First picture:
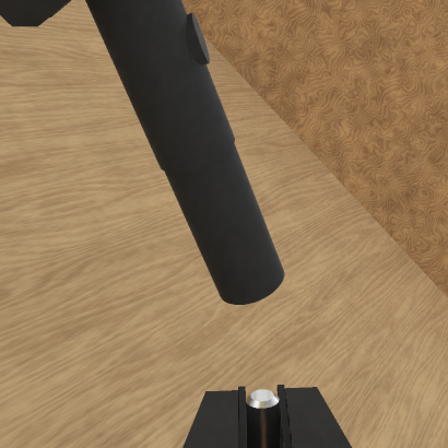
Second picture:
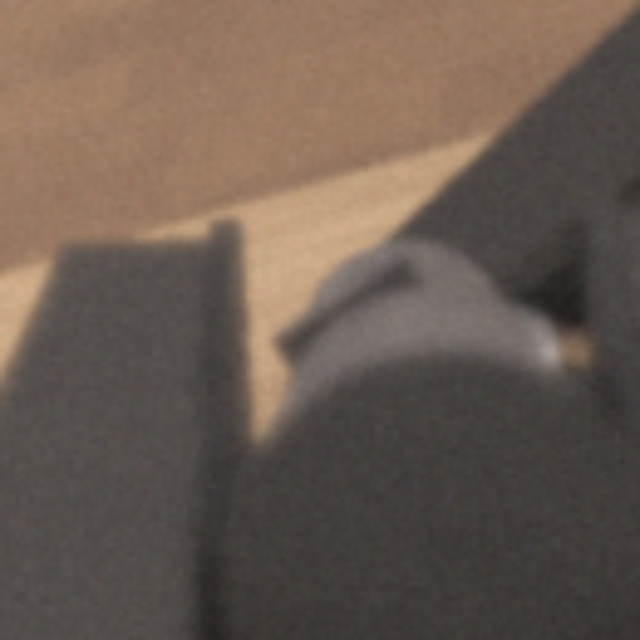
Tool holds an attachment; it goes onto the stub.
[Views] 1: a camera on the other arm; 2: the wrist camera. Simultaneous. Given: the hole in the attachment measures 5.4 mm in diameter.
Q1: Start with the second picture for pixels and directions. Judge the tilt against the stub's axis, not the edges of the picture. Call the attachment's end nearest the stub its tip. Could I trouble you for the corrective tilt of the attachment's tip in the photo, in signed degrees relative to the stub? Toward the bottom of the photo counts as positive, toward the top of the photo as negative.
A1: +4°
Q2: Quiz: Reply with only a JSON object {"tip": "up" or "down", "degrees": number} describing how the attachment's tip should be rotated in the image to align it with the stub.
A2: {"tip": "down", "degrees": 4}
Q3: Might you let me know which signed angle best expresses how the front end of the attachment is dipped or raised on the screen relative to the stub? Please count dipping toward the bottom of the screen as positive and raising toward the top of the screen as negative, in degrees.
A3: -4°
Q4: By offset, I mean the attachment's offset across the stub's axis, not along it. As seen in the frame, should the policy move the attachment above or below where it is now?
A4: Above
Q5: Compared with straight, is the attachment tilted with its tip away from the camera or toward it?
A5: It's tilted with its tip away from the camera.
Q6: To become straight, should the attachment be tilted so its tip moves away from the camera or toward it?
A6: It should be tilted so its tip moves toward the camera.
